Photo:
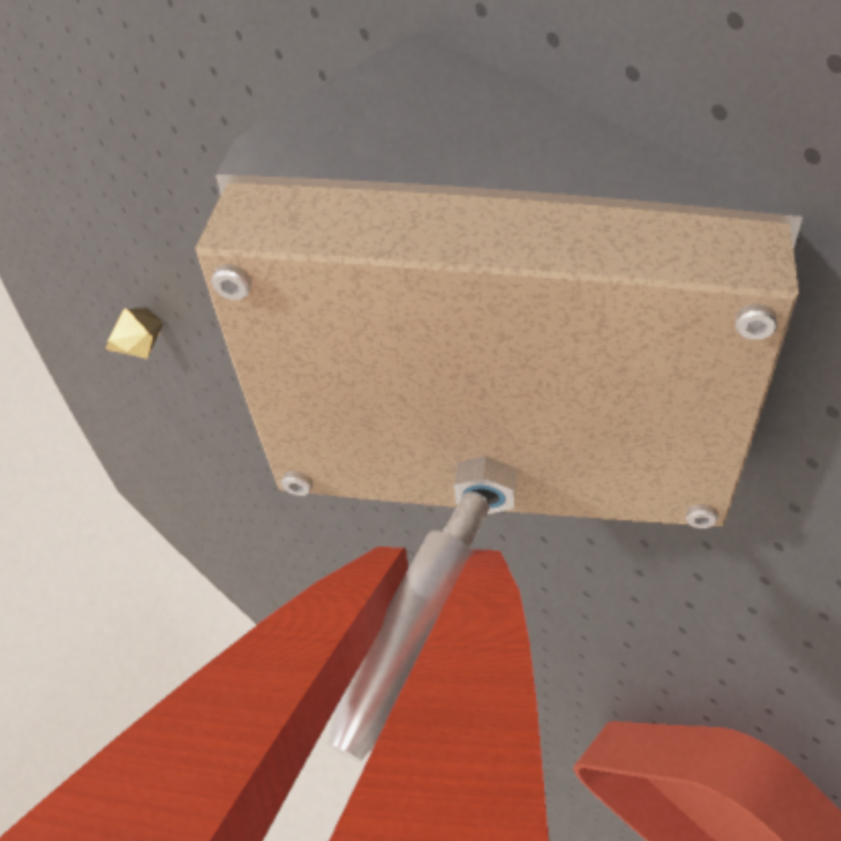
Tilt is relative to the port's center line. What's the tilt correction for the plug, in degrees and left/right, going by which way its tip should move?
19° left

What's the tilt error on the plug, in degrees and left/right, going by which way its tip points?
19° right

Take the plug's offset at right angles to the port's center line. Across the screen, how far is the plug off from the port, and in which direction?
1.0 mm to the left

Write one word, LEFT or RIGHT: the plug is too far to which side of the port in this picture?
LEFT

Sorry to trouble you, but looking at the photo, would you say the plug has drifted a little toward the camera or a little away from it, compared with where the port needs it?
toward
